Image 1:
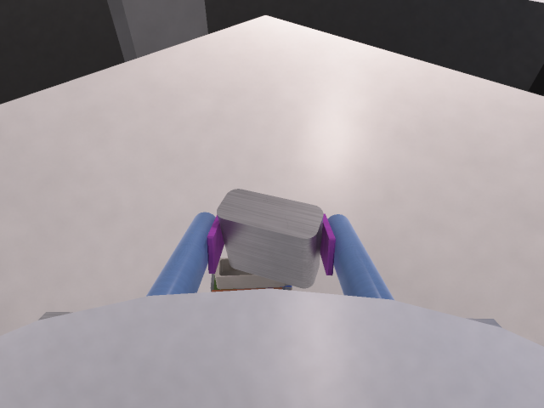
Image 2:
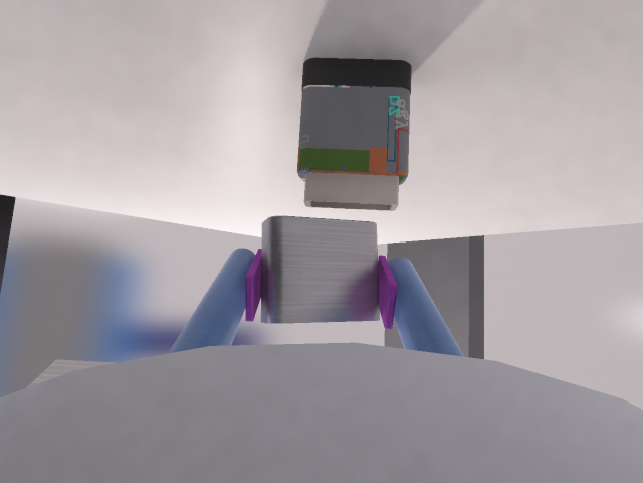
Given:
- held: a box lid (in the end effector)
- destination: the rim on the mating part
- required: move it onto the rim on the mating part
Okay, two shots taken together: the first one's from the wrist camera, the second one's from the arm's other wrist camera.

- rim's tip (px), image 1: (250, 266)
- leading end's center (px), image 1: (273, 263)
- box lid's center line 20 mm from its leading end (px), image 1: (271, 232)
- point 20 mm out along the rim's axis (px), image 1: (249, 237)
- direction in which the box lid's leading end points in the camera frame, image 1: [0.05, 0.70, 0.72]
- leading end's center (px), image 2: (320, 223)
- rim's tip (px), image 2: (350, 206)
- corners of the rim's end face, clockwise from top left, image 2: (303, 200), (398, 204), (394, 211), (305, 207)
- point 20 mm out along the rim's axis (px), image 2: (347, 264)
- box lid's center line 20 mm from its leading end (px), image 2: (320, 284)
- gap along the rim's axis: 7.2 mm
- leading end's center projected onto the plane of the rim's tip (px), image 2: (321, 202)
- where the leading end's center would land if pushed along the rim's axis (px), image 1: (273, 272)
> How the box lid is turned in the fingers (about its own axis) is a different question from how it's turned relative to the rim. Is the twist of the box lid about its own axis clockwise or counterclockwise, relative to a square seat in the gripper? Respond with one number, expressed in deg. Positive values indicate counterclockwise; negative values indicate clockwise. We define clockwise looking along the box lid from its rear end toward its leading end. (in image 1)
-20
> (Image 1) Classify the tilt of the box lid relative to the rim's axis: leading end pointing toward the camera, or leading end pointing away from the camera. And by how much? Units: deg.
1 degree away
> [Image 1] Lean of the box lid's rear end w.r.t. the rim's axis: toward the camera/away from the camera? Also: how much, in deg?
1 degree toward
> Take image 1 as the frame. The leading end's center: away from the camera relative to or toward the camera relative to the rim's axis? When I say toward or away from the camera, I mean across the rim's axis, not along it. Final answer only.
toward
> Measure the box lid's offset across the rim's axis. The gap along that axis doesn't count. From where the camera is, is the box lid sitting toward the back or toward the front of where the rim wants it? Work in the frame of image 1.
front
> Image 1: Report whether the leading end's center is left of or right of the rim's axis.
right
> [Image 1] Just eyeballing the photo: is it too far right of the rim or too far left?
It's too far right.
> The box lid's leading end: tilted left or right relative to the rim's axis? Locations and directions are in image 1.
right
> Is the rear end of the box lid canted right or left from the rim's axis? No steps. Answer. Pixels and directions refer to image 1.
left
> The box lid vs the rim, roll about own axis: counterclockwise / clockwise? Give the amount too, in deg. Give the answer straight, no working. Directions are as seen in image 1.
23 degrees clockwise
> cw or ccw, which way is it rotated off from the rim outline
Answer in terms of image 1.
cw
